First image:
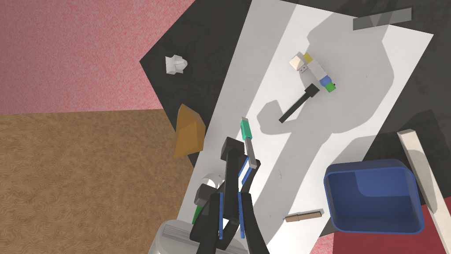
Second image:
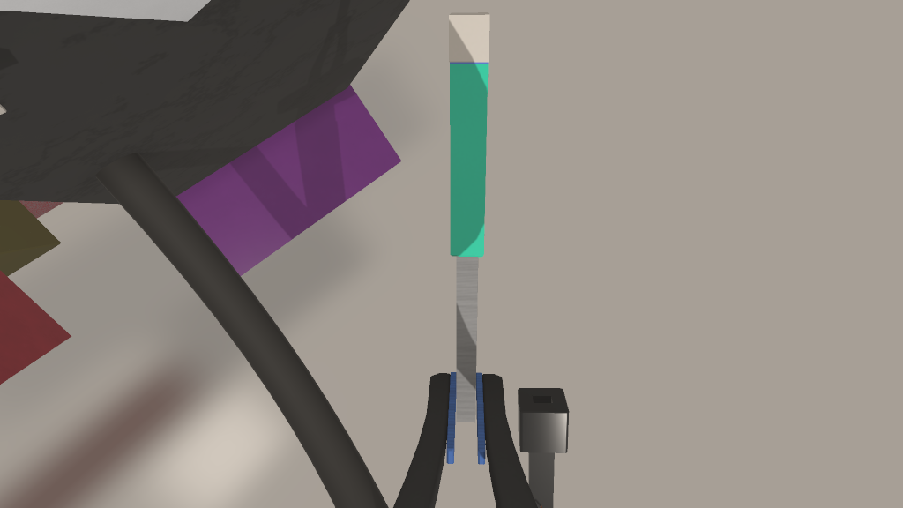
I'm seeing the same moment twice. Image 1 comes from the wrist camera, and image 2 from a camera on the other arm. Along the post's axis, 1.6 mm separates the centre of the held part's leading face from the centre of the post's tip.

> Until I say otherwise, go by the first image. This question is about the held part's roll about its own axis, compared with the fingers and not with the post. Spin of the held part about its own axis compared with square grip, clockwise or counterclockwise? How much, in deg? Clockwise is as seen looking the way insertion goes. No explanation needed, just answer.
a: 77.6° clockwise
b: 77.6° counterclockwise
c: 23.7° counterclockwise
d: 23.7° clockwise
d

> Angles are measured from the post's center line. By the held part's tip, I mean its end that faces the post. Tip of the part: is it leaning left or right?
Right.

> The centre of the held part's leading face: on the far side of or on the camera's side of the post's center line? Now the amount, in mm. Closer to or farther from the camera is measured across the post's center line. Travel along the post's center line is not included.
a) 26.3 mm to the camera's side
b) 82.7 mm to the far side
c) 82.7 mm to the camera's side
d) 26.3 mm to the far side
a

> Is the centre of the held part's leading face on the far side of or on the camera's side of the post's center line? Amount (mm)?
26.3 mm to the camera's side
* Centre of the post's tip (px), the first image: (253, 166)
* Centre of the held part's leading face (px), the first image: (232, 145)
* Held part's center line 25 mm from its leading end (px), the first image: (232, 160)
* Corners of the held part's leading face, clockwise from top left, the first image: (227, 136), (244, 142), (238, 155), (221, 149)
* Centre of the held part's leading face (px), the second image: (542, 399)
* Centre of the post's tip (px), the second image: (465, 418)
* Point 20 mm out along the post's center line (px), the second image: (465, 465)
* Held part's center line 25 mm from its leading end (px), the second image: (541, 455)
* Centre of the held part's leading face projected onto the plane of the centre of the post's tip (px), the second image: (542, 395)
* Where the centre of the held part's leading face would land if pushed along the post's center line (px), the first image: (232, 145)
